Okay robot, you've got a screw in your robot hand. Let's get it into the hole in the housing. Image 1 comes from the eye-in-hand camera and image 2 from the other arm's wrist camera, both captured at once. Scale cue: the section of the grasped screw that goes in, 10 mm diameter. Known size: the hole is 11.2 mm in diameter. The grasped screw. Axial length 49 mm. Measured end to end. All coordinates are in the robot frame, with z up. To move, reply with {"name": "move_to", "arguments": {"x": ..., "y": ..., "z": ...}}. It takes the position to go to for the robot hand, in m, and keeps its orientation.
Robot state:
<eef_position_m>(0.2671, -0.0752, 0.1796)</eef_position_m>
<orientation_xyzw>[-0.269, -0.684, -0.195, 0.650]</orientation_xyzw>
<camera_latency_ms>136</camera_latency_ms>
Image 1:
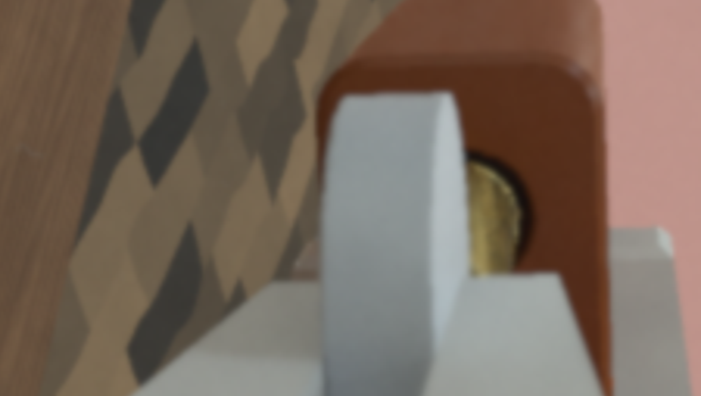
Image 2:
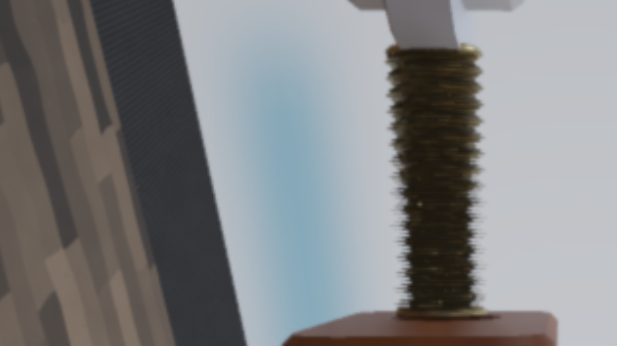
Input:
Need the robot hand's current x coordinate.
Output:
0.2671 m
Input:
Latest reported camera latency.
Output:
136 ms
